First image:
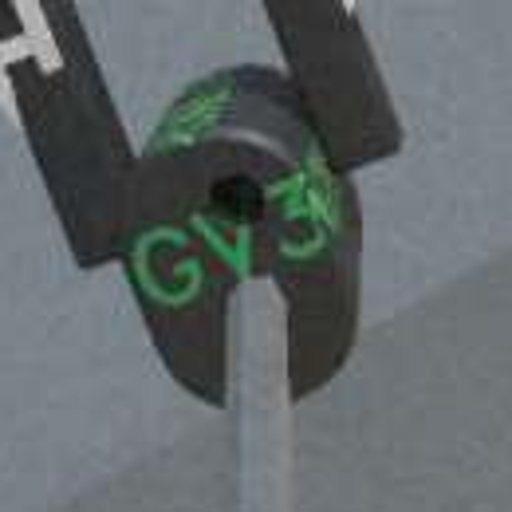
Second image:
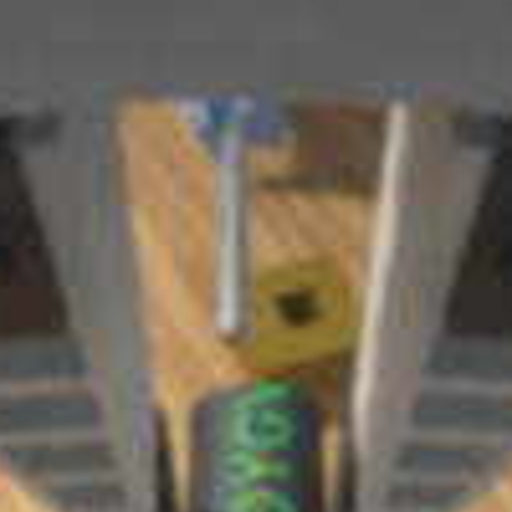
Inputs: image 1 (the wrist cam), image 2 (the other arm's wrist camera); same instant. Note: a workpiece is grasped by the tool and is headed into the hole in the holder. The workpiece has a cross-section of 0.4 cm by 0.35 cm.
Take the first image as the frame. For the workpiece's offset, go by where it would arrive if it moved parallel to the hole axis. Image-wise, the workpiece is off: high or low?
Low
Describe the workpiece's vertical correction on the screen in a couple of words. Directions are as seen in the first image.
Move it up
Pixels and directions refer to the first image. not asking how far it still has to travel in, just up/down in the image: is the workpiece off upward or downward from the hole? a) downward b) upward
a
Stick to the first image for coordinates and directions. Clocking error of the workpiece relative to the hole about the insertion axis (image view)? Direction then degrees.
CW 22 deg
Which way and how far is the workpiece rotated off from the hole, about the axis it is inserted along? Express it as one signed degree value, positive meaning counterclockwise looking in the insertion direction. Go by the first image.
-22°
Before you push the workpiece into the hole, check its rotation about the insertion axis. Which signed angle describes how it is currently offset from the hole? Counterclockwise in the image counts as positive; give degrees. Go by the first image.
-22°
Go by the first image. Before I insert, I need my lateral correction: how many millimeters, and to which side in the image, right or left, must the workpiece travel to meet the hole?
2.3 mm, left
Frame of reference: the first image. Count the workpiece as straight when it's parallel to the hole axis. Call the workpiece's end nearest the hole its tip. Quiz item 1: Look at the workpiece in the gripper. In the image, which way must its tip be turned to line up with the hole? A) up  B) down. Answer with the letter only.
B
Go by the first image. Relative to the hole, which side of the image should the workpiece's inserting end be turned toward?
Right
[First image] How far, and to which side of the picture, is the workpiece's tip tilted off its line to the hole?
3° to the left
